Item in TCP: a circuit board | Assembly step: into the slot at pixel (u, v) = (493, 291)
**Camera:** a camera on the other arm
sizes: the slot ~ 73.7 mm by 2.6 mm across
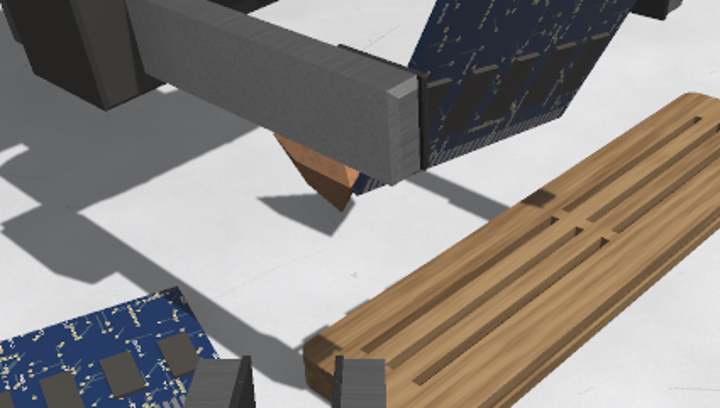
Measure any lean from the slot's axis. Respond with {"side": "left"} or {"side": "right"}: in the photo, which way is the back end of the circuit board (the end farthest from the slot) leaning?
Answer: {"side": "right"}
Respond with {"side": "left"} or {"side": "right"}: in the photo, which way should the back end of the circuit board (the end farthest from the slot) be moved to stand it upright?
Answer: {"side": "left"}
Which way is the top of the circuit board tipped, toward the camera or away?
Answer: toward
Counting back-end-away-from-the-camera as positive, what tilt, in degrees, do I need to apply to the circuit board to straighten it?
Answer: 7 degrees
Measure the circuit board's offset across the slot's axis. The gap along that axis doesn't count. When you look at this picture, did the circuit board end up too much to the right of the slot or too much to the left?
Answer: left
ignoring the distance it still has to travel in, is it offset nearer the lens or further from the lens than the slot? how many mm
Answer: further from the lens, 4 mm
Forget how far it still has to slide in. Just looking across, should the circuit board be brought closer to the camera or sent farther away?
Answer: closer
